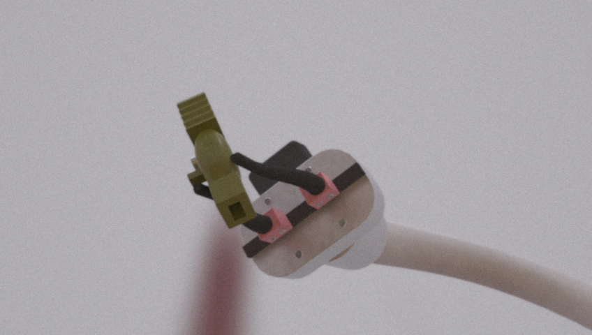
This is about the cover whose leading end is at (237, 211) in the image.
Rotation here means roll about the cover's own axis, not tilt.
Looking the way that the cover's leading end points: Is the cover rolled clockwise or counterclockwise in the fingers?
Counterclockwise
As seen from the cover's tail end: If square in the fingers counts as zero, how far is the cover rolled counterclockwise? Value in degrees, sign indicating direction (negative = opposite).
21
